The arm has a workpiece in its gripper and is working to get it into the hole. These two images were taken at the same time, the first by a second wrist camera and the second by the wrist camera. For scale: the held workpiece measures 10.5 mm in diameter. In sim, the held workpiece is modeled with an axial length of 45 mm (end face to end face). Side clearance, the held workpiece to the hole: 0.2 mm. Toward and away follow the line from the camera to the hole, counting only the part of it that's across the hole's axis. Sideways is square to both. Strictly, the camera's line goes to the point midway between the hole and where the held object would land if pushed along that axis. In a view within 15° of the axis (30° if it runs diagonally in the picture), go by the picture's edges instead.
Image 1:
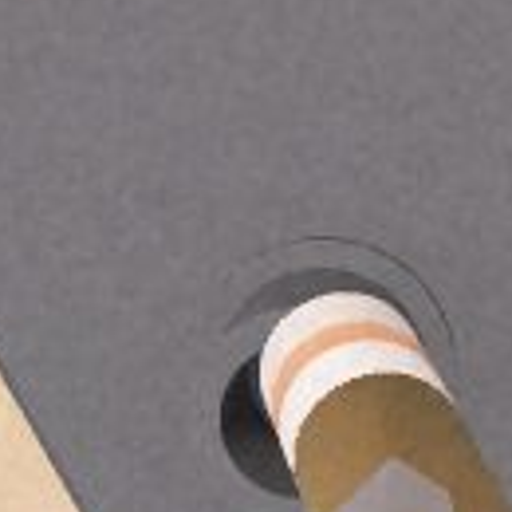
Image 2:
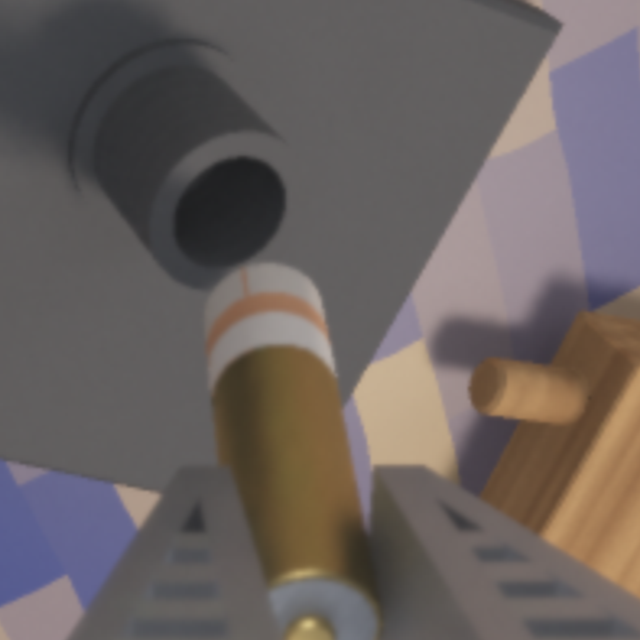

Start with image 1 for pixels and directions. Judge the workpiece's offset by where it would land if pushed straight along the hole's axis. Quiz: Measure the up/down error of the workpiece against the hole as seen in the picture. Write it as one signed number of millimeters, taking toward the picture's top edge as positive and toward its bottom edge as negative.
+5.3 mm

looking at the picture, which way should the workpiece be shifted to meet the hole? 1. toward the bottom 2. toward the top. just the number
1

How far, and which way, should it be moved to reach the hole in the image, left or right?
3.4 mm left

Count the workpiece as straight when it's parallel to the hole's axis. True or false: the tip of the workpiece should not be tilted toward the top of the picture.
True

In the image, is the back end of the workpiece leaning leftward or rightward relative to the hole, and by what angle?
Rightward, 15°
